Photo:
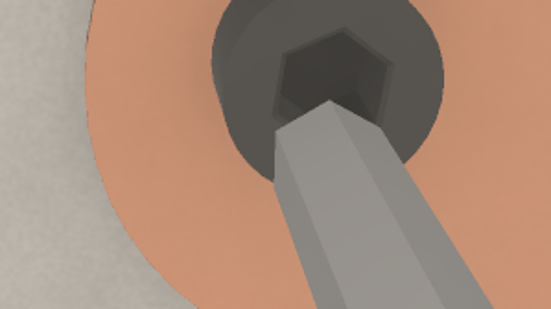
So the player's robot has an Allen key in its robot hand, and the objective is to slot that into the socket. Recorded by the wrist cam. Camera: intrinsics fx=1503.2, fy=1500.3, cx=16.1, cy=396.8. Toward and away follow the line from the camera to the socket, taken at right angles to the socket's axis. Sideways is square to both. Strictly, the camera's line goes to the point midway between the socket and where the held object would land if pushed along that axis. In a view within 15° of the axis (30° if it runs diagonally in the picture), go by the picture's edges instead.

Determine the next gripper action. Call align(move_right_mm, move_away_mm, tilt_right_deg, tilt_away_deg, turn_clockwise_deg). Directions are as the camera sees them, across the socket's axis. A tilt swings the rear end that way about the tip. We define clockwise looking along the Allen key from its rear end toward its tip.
align(2.9, -0.5, 0, 0, 8)
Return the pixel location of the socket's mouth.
[332, 90]
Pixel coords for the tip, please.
[325, 156]
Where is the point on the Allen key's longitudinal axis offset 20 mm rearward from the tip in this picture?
[369, 246]
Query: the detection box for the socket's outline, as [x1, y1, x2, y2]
[278, 35, 387, 144]
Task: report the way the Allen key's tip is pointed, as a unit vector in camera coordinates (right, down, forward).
[0.04, -0.44, 0.90]
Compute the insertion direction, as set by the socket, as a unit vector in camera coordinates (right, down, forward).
[0.04, -0.44, 0.90]
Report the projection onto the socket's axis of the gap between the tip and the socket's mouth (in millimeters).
12.5 mm
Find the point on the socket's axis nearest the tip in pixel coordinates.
[356, 132]
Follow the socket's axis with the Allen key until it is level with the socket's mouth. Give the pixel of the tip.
[304, 112]
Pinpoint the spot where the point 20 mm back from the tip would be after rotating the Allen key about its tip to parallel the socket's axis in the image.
[369, 246]
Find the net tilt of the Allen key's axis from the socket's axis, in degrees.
0 deg
